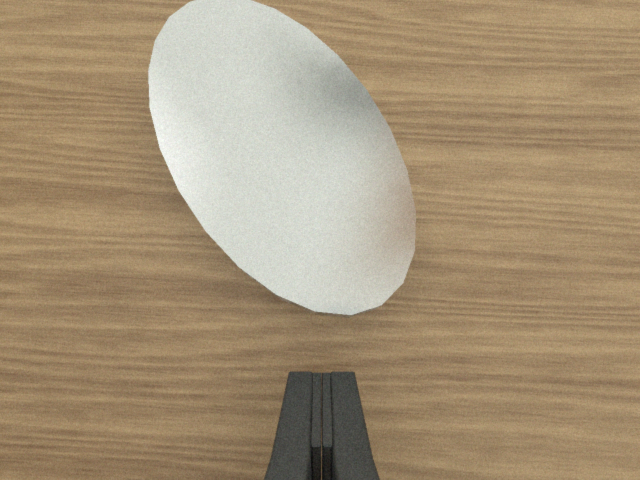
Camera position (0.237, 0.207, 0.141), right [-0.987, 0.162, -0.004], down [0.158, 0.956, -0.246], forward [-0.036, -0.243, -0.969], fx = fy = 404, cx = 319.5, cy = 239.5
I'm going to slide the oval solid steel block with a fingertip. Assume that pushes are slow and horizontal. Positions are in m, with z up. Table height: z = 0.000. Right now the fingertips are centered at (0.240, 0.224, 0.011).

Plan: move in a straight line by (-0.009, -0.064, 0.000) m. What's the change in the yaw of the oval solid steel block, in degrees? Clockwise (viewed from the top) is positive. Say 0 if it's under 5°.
-12
